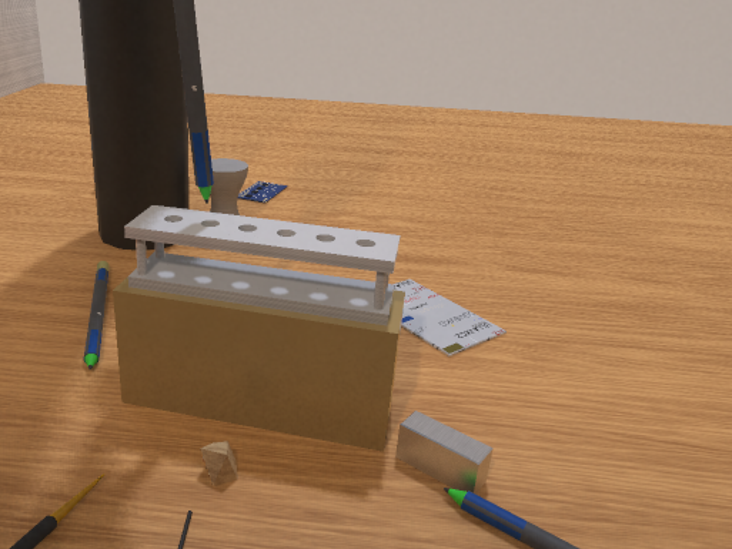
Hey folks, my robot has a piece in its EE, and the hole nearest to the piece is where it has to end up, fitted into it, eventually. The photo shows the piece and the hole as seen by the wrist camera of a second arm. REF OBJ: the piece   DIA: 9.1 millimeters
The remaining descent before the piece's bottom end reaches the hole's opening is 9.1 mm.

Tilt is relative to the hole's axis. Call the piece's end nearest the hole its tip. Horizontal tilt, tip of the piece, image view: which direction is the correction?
Left
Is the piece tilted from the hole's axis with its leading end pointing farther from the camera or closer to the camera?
Farther
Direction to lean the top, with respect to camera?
Away from the camera.
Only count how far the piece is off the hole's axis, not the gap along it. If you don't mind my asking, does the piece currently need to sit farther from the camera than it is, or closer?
closer
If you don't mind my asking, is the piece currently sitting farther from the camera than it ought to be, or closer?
farther
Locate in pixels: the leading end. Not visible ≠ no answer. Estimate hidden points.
(207,203)
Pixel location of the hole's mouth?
(210,223)
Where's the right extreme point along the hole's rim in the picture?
(219,223)
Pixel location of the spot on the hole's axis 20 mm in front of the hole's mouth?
(209,185)
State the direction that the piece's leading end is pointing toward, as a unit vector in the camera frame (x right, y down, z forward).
[0.04, 0.87, 0.49]
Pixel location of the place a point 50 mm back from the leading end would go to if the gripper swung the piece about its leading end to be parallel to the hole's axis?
(205,104)
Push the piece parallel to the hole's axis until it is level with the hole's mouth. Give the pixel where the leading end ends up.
(207,220)
